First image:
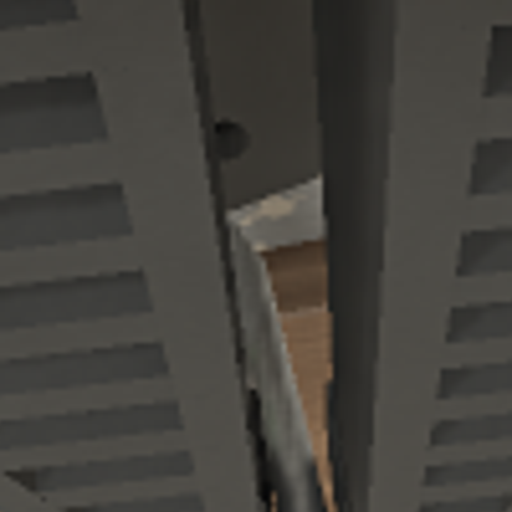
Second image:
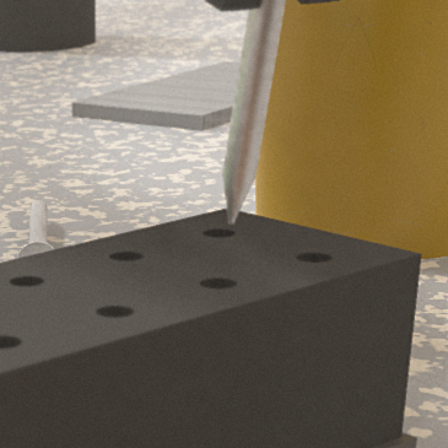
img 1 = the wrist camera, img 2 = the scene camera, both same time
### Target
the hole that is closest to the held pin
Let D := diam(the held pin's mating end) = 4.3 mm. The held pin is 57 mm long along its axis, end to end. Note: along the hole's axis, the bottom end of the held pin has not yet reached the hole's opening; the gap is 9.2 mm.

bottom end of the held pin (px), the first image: [231, 223]
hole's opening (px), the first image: [223, 141]
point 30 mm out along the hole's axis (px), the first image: [247, 352]
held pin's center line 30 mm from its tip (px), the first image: [289, 457]
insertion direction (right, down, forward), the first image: [-0.06, -0.73, 0.68]
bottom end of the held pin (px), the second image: [231, 223]
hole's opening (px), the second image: [218, 283]
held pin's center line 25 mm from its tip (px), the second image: [262, 30]
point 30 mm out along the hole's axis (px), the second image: [229, 60]
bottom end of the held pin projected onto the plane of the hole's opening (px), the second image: [227, 289]
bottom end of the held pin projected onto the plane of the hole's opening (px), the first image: [225, 163]
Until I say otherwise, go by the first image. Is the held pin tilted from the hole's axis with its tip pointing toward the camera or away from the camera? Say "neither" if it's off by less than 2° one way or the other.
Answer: toward
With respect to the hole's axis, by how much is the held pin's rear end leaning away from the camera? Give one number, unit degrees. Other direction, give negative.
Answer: 3.0
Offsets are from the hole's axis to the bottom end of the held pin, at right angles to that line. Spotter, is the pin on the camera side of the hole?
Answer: No
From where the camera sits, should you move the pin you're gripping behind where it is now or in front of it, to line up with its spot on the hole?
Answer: In front
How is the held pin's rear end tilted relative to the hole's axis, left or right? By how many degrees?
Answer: right, 5.2°
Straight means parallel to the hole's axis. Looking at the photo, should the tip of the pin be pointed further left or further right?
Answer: It should be pointed further right.
